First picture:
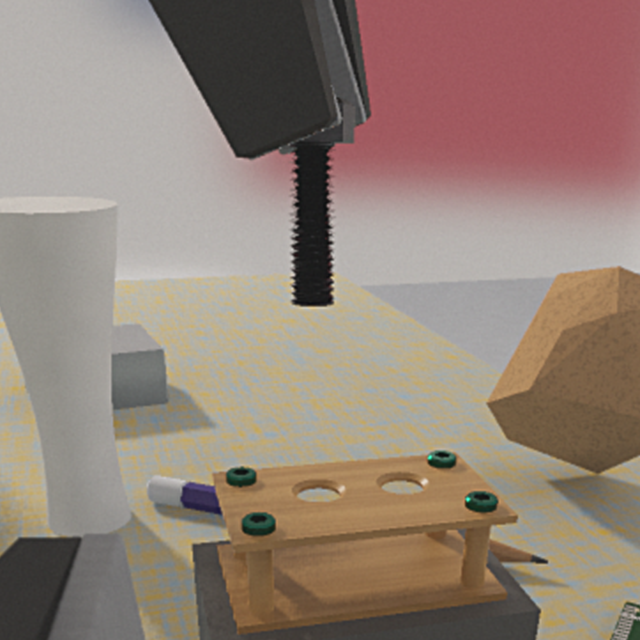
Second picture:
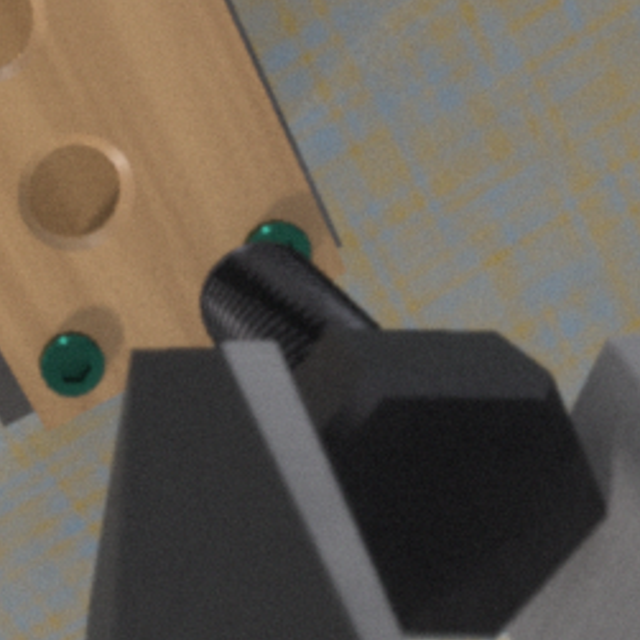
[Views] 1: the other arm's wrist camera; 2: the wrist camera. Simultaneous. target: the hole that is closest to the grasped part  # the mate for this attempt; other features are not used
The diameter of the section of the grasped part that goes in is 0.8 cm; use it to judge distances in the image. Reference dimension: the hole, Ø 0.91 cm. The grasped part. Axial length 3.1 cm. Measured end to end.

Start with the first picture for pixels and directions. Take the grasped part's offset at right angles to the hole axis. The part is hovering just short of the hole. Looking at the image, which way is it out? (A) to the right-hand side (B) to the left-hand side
B
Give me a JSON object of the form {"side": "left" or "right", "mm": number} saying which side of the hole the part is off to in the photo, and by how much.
{"side": "left", "mm": 1}
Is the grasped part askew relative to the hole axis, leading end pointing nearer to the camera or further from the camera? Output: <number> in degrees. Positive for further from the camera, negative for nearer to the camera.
-4
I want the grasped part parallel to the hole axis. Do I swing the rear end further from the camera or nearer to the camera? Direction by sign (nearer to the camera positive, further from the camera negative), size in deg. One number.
4
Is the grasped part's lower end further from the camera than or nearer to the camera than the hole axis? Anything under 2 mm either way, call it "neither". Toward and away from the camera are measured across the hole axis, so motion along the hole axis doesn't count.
nearer
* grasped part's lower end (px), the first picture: (312, 303)
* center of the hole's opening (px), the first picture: (318, 490)
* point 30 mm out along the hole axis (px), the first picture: (319, 344)
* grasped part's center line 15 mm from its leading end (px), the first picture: (312, 211)
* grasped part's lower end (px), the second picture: (257, 297)
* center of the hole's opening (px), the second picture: (76, 193)
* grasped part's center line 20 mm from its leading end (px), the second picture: (353, 414)
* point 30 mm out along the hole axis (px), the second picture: (147, 271)
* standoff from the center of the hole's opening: 38 mm
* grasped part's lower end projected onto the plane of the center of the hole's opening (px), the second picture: (132, 189)
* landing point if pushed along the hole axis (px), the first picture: (312, 501)
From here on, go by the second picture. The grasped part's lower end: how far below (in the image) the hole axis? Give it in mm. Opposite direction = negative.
0
